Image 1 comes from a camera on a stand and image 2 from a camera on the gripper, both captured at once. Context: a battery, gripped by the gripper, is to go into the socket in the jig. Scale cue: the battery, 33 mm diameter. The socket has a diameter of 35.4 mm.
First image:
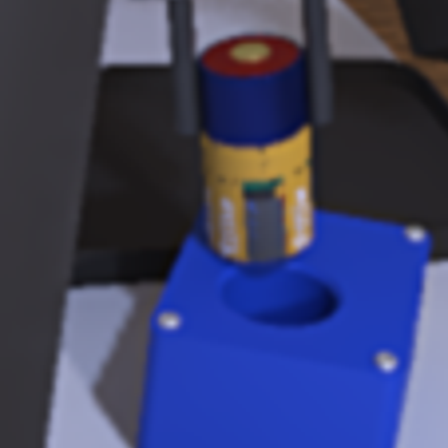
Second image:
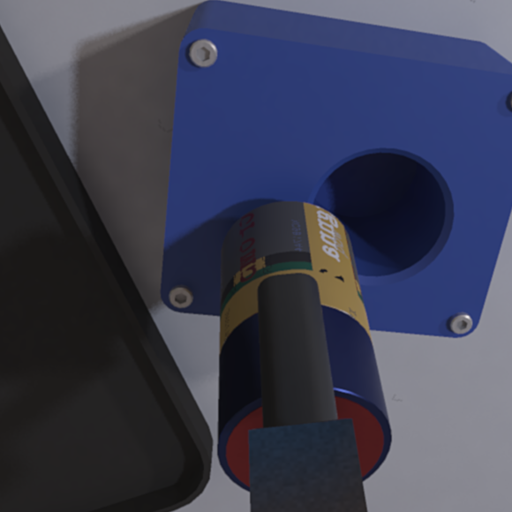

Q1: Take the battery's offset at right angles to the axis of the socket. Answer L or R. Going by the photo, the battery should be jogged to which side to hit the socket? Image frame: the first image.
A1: R
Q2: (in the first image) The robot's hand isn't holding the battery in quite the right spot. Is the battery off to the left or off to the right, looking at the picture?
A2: It's off to the left.
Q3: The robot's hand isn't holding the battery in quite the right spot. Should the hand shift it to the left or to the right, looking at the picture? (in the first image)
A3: It should shift it to the right.
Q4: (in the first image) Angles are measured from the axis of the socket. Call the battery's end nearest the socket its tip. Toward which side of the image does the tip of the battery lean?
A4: Right
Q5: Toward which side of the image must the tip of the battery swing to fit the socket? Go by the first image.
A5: Left
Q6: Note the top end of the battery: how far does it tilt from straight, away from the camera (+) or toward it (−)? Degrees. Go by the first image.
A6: -2°
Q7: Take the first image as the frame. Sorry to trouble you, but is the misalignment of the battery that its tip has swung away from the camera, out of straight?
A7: Yes
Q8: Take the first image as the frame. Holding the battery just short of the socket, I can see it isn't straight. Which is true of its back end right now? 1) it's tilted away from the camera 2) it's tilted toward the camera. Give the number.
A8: 2
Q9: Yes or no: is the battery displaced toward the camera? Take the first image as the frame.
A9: No
